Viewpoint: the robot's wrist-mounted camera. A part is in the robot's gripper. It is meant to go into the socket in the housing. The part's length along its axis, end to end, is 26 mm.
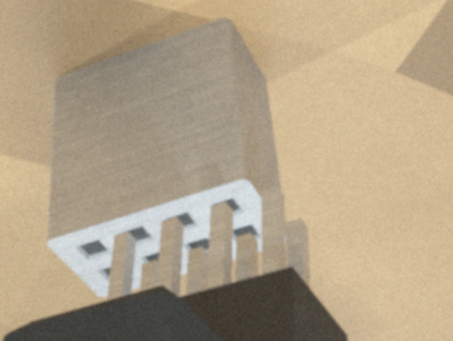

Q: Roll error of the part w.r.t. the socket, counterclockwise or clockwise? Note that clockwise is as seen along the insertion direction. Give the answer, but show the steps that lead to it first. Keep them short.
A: Across its tip, its midline runs from (132, 254) to (292, 207)
Matched to the socket, that would run from (129, 250) to (295, 211)
So it's rolled about 5° counterclockwise
=> Counterclockwise
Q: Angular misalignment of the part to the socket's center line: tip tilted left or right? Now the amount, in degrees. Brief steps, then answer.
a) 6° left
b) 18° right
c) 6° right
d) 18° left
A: Tip at (210, 231)
10 mm back along its center line: (206, 325)
If it were straight, that would be at (217, 326)
The difference has a component of 11.1 px left
At about 11.63 px/mm, that's 11.1 / 11.63 = 1.0 mm
Its tail end leans asin(1.0 / 10) = 6° that way, so its tip points right
=> c
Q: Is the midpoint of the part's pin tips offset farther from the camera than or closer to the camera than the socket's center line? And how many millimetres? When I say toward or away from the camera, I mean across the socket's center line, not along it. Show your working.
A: Tip at (210, 231), socket at (169, 242)
Gap along the axis ≈ 7.3 mm
Pushed straight in, it lands at (205, 169)
Its miss has a component of 69.7 px closer to the camera
Scale that way ≈ 5.91 px/mm
Offset = 69.7 / 5.91 = 11.8 mm
=> 11.8 mm closer
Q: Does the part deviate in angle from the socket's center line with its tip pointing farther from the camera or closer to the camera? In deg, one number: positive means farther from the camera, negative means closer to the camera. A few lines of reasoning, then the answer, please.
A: If it were straight, the part would be seen about 55° from end-on
It's seen about 53° from end-on
Its tail end leans 55 - 53 = 2° closer to the camera, so its tip points farther from the camera
=> 2
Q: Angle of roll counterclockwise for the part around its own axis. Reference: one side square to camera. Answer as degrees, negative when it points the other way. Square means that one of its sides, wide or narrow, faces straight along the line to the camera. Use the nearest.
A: 29
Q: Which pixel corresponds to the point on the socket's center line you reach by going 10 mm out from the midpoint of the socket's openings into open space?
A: (173, 325)
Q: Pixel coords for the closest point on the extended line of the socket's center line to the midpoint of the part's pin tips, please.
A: (171, 301)
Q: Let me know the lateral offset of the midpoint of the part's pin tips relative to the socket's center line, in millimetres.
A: 12.5
